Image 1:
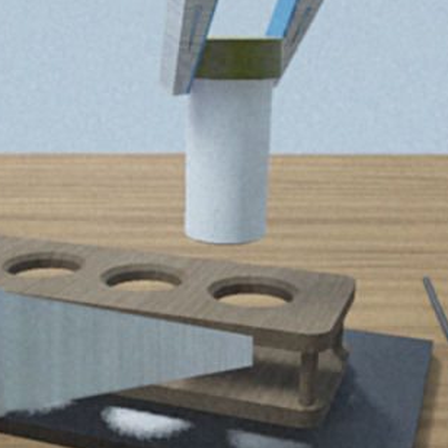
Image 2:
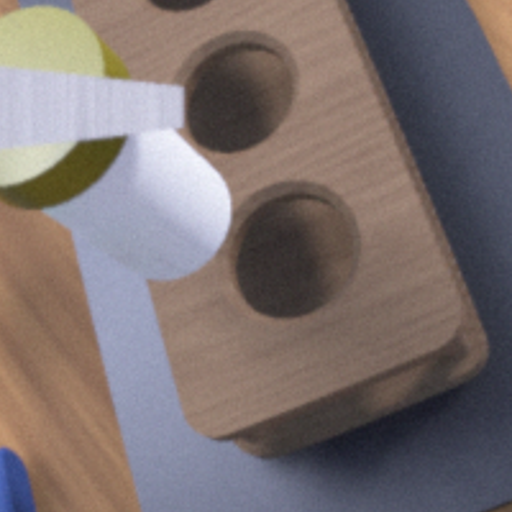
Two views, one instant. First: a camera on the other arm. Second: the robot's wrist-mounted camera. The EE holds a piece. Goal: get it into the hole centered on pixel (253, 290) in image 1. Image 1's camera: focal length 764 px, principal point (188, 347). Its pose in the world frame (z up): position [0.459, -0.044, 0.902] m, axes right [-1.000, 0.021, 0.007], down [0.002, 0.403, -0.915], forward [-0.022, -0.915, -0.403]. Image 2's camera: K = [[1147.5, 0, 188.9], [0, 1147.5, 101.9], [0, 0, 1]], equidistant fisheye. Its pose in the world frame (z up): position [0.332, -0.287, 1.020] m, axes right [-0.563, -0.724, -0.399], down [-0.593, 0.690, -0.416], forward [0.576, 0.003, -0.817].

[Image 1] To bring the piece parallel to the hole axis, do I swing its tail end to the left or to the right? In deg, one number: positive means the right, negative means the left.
0
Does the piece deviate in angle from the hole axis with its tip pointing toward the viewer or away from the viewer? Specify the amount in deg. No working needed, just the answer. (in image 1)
0°
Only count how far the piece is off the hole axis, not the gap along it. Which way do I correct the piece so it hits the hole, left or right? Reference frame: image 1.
right
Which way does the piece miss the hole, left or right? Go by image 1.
left
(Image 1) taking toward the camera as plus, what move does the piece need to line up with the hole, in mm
-12 mm
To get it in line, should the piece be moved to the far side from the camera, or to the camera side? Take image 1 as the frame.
To the far side from the camera, 12 mm.
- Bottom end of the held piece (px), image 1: (225, 235)
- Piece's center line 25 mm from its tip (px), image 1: (227, 151)
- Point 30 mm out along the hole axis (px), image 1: (257, 199)
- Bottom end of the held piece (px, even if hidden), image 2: (172, 220)
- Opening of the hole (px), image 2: (286, 251)
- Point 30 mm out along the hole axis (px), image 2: (230, 199)
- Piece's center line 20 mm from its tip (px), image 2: (124, 181)
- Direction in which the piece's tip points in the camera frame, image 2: [0.40, 0.42, 0.82]
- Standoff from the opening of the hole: 22 mm
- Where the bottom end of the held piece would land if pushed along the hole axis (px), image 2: (216, 255)
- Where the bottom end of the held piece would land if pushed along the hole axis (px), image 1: (223, 302)
